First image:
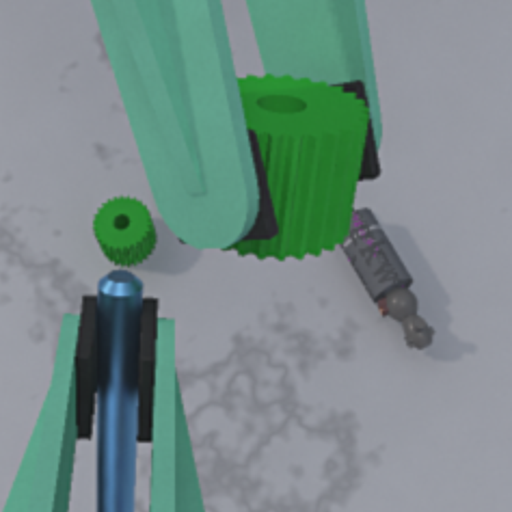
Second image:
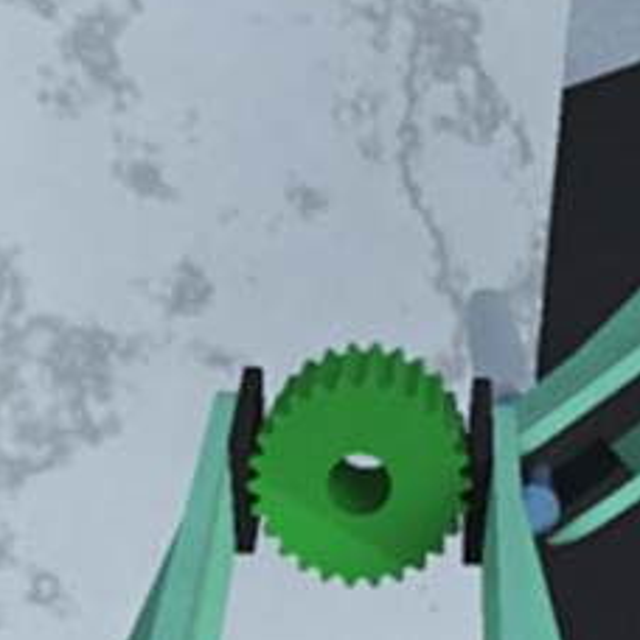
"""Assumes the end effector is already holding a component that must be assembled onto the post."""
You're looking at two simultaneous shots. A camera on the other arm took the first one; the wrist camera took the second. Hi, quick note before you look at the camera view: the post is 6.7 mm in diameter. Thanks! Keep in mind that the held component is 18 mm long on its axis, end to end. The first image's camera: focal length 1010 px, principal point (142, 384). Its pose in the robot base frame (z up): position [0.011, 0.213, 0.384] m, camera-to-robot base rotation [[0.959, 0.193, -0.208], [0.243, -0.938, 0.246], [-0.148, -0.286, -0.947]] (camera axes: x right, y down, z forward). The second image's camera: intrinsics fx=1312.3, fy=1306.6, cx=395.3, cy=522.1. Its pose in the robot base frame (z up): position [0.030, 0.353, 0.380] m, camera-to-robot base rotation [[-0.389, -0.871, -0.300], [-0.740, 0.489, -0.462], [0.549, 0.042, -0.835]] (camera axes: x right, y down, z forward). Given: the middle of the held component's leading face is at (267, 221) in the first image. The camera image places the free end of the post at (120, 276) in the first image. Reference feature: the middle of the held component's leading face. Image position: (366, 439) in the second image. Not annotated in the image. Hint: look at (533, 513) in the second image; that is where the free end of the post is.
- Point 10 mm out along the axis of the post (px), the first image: (122, 214)
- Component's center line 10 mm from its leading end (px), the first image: (275, 158)
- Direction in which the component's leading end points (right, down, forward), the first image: [-0.03, 0.80, 0.59]
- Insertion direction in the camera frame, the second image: [0.02, -0.34, 0.94]
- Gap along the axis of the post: 4.9 mm
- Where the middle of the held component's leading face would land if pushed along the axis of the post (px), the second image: (368, 428)
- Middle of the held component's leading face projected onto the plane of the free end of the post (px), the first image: (264, 250)
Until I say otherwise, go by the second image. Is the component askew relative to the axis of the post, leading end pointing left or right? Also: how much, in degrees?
0°
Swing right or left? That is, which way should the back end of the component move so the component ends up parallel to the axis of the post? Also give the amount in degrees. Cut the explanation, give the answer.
0°
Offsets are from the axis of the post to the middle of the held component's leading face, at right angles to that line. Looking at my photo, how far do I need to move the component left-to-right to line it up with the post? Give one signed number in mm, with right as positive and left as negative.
+20.2 mm
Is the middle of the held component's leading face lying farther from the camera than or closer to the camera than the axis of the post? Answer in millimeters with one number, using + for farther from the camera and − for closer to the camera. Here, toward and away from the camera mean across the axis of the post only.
-12.4
